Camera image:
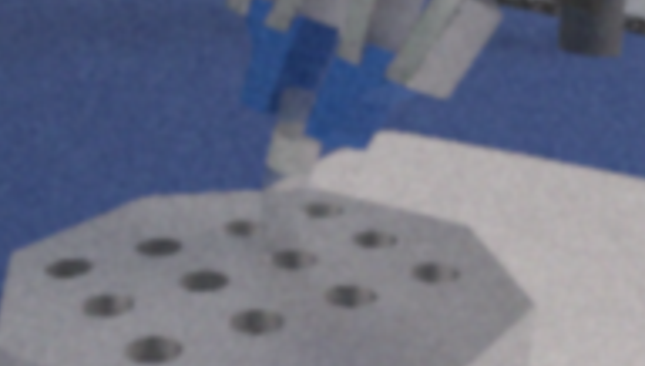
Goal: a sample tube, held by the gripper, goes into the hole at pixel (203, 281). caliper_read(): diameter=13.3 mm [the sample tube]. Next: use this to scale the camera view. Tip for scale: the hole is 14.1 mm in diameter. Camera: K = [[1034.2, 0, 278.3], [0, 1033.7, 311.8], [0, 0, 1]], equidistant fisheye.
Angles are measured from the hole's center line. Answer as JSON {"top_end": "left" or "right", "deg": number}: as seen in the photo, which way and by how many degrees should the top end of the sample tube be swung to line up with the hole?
{"top_end": "left", "deg": 11}

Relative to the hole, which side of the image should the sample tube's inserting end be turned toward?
Right

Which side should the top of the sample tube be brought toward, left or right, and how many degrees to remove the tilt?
Left, 11°

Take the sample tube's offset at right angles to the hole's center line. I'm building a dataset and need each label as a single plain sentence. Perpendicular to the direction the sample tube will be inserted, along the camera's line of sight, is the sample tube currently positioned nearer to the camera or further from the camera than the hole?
It is positioned further from the camera.

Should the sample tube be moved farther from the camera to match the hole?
No

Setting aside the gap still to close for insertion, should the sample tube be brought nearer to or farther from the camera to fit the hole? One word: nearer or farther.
nearer

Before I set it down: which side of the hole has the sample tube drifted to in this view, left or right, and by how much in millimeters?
Right, 20.6 millimeters

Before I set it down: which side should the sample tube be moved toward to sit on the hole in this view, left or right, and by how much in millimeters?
Left, 20.6 millimeters

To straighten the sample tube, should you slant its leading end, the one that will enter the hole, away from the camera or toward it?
toward

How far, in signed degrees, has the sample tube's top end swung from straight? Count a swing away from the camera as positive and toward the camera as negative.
-8°
